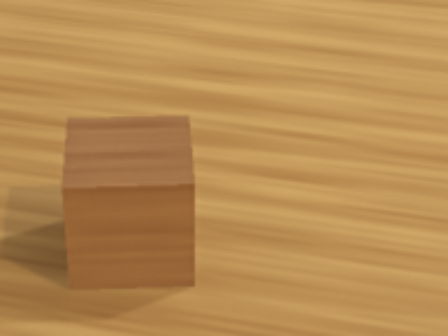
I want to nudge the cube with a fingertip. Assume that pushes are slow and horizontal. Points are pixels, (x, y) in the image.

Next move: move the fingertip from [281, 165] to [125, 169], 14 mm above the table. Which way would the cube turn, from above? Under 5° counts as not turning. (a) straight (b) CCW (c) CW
b
